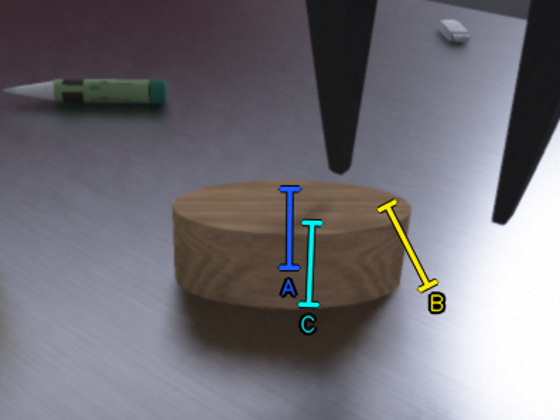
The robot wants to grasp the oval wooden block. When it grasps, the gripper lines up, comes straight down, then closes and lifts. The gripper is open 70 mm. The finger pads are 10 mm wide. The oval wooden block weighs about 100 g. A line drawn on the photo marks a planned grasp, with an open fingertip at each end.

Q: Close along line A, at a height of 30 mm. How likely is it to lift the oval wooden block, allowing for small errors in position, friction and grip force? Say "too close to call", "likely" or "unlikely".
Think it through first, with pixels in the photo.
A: Open fingertips: [289, 267] and [290, 189]
Way in: clear.
The fingers overlap it by 10 mm from their tips.
Width at the pads: 49 mm
Once gripped, the pads press on it head-on.
Weight: about 100 g
Center of mass: [289, 242], 1 mm horizontally from the middle of where it's gripped
The pads can hold that.
Answer: likely
